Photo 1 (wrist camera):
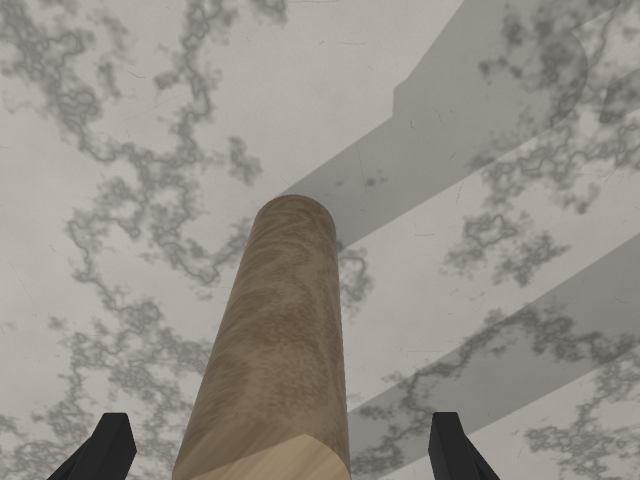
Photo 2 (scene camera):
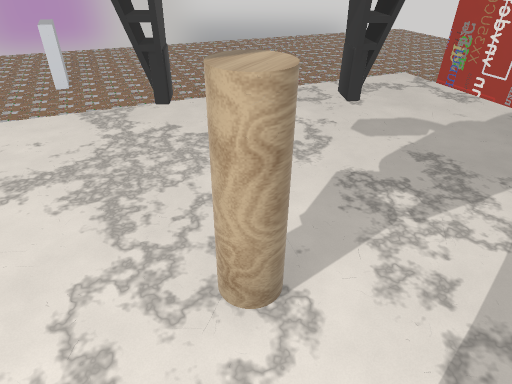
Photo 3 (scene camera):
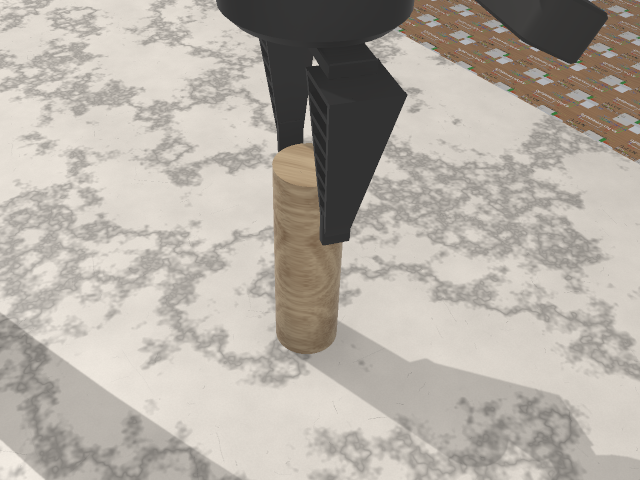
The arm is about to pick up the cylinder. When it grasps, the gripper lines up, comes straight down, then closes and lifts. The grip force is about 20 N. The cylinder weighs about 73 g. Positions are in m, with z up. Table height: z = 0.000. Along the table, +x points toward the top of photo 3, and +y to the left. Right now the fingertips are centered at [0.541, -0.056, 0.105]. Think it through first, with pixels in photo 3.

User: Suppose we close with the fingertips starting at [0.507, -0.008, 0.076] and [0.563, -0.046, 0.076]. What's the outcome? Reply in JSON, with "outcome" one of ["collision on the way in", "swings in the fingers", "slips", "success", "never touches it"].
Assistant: Open fingertips: [207, 282] and [291, 210]
Their height above the table: 0.076 m
Way in: a finger hits the cylinder at [301, 145].
Answer: {"outcome": "collision on the way in"}
